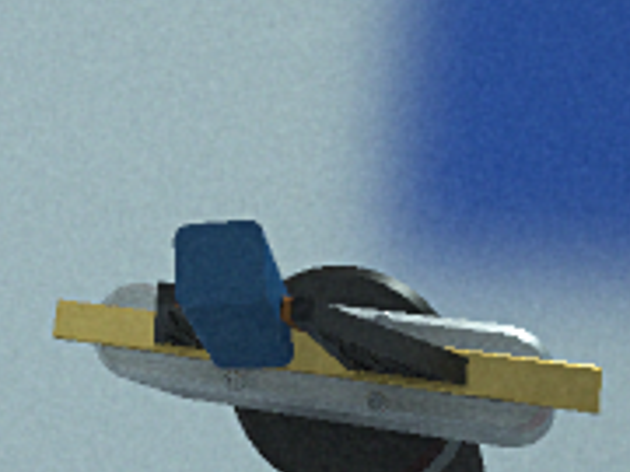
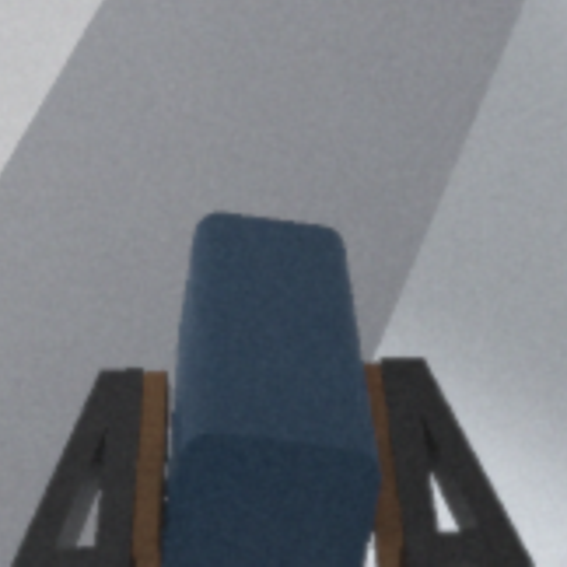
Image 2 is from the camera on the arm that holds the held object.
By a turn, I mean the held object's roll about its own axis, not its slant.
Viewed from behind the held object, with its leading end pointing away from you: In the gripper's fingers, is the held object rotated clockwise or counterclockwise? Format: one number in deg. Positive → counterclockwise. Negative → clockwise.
-10.5
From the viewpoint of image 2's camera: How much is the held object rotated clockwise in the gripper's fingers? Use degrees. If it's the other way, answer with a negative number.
+10.5
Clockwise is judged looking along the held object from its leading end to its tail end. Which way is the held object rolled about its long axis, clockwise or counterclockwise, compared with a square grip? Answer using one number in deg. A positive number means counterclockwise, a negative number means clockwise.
+10.5
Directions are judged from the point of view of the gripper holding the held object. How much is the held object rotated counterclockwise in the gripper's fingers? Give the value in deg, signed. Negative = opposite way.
-10.5
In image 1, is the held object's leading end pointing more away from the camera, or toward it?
toward
